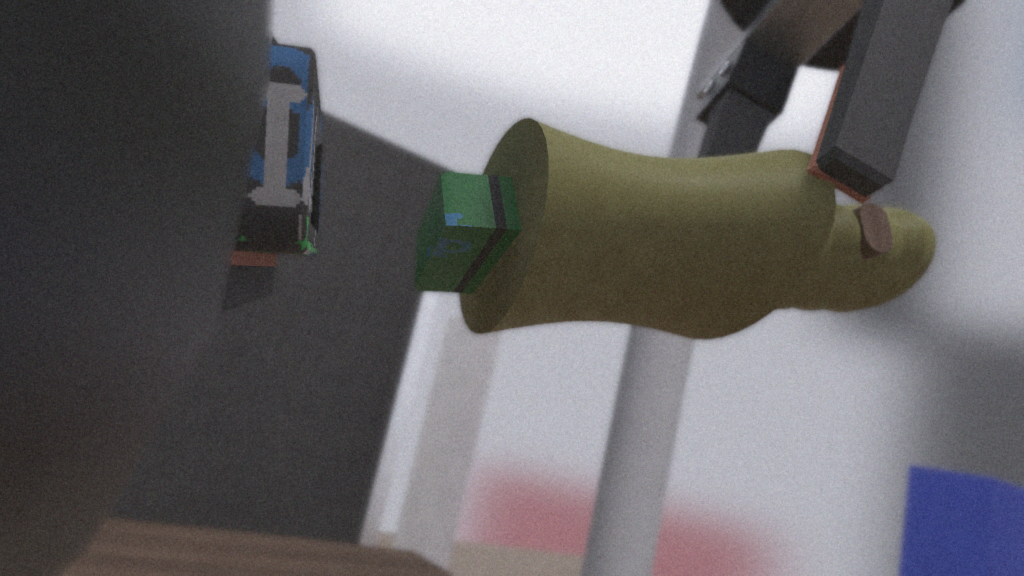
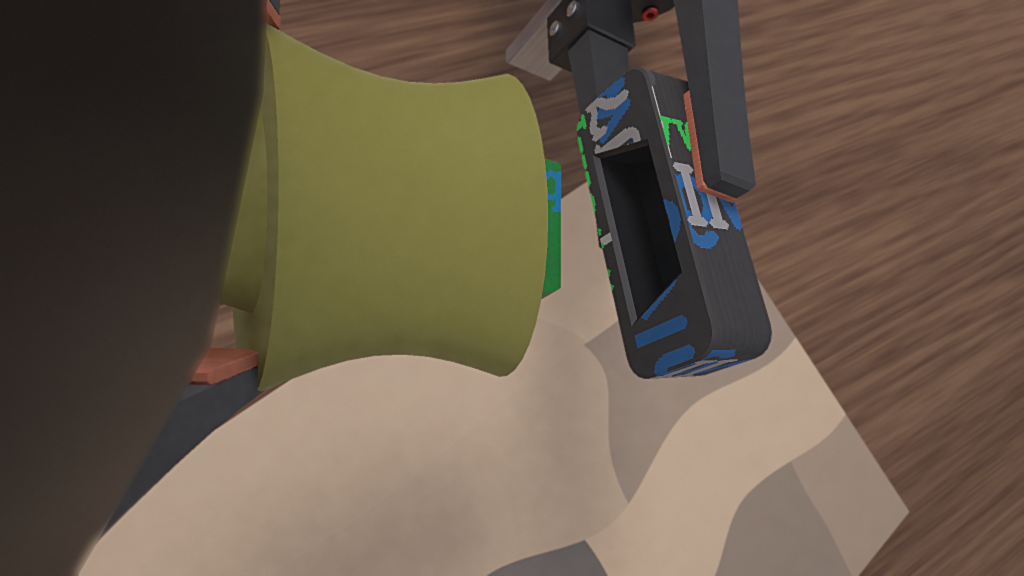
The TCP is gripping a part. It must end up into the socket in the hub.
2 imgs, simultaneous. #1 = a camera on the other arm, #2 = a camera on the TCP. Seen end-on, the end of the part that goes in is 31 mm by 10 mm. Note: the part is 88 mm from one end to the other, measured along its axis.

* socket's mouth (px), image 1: [317, 178]
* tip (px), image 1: [428, 233]
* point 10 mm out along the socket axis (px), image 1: [383, 184]
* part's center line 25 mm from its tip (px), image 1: [574, 242]
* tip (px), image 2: [546, 229]
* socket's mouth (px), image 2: [636, 220]
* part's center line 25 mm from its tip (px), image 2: [430, 220]
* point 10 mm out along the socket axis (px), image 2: [598, 216]
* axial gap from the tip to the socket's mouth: 17.3 mm
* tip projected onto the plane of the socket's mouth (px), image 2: [613, 235]
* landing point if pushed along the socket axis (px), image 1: [315, 225]

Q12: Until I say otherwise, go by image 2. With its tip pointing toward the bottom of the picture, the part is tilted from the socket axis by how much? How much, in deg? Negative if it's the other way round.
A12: -1

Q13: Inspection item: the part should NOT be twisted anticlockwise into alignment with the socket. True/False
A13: False

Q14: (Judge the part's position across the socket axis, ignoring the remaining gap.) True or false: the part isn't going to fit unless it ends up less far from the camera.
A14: True

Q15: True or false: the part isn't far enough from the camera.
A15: False

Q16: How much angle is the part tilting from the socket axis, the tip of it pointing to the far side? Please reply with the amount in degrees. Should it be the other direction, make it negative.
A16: +1
